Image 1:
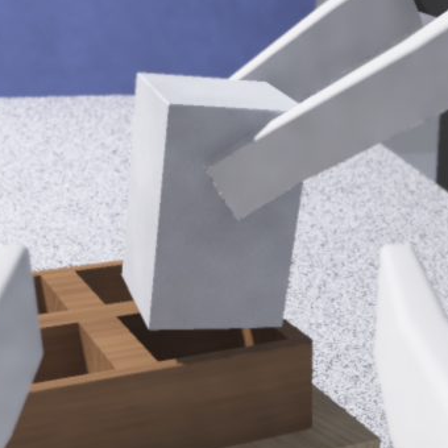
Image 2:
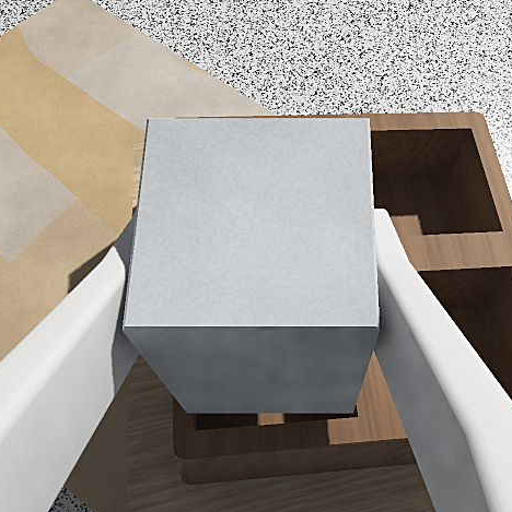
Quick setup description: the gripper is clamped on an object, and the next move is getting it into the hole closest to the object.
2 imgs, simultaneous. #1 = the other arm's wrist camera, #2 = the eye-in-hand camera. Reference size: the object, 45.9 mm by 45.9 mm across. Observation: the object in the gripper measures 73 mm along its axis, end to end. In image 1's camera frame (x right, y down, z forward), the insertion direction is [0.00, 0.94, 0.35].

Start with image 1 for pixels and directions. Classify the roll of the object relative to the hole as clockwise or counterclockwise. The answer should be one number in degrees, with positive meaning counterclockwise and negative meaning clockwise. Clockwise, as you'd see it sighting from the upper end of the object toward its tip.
-6

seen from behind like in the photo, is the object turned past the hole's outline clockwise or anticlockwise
clockwise

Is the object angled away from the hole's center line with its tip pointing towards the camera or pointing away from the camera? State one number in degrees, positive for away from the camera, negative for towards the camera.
4

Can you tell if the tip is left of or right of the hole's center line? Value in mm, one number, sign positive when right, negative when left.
0.0
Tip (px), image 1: [199, 301]
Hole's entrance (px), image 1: [199, 327]
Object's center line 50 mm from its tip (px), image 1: [214, 162]
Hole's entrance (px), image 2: [270, 347]
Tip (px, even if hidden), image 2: [271, 334]
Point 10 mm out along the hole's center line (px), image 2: [271, 333]
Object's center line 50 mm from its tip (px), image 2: [261, 264]
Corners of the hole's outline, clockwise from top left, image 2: [189, 283], [336, 275], [358, 417], [193, 430]
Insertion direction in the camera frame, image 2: [-0.09, 0.51, 0.86]
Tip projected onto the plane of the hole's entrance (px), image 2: [270, 347]
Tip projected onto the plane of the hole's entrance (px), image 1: [199, 327]

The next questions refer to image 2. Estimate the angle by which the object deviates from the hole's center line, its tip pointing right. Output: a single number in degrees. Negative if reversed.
5

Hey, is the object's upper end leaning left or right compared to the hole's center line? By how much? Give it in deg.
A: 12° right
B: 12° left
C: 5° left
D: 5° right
C
